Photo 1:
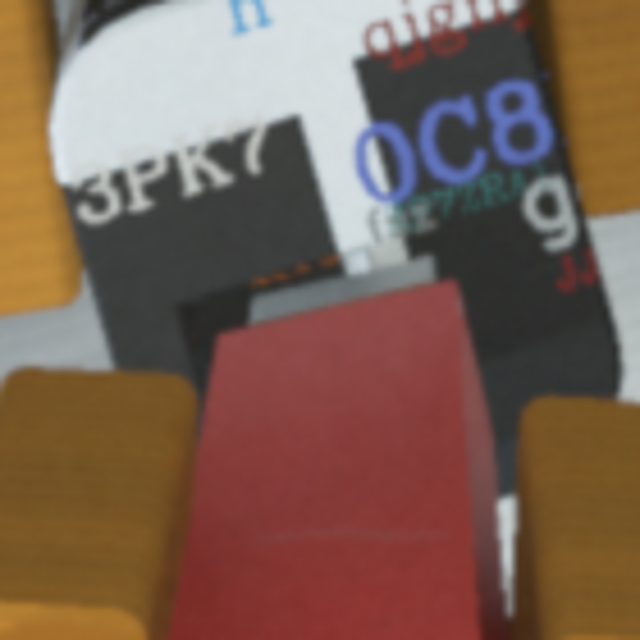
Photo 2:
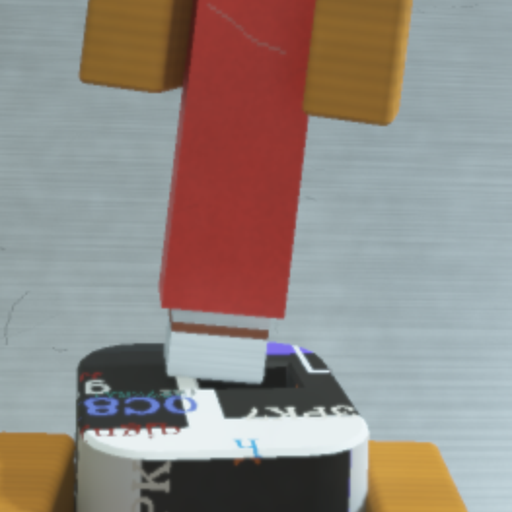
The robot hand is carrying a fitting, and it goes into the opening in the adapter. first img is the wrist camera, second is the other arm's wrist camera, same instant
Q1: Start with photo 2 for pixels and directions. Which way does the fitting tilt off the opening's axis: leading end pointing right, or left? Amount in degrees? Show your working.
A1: Leading end at (211, 369)
30 mm back along its center line: (243, 107)
If it were straight, that would be at (219, 106)
The difference has a component of 23.3 px right
At about 8.83 px/mm, that's 23.3 / 8.83 = 2.6 mm
Its back end leans asin(2.6 / 30) = 5° that way, so its leading end points left
Final answer: 5° left
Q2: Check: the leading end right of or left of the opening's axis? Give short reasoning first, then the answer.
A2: Leading end at (211, 369), opening at (245, 375)
Gap along the axis ≈ 0.6 mm
Pushed straight in, it lands at (211, 374)
Its miss has a component of 33.7 px left
Scale that way ≈ 8.81 px/mm
Offset = 33.7 / 8.81 = 3.8 mm
Final answer: Left
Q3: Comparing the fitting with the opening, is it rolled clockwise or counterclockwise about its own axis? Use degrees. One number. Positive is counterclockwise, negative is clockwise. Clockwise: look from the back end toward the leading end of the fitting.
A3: -3
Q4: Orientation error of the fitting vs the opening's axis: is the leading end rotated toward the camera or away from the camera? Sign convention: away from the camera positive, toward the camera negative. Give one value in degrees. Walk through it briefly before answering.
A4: Leading end at (211, 369)
30 mm back along its center line: (243, 107)
If it were straight, that would be at (219, 106)
The difference has a component of 0.4 px away from the camera
At about 0.96 px/mm, that's 0.4 / 0.96 = 0.4 mm
Its back end leans asin(0.4 / 30) = 1° that way, so its leading end points toward the camera
Final answer: -1
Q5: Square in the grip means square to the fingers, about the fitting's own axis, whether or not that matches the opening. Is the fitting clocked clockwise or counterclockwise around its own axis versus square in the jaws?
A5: Counterclockwise
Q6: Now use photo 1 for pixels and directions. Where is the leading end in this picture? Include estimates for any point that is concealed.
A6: (357, 336)
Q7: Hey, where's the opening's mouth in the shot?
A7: (293, 346)
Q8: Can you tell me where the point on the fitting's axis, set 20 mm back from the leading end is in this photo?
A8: (352, 470)
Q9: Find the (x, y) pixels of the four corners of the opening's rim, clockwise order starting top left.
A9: (183, 309), (364, 253), (401, 383), (221, 440)
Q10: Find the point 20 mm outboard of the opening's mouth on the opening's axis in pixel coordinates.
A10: (311, 471)
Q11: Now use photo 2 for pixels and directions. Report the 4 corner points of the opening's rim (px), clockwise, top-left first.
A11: (192, 364), (286, 362), (300, 386), (200, 388)
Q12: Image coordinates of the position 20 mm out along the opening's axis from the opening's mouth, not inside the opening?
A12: (250, 200)
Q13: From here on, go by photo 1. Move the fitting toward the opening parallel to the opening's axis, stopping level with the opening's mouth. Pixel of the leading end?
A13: (356, 333)
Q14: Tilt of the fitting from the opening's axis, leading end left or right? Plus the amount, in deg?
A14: 5° right
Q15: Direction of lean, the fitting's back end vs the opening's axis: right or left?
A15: Left
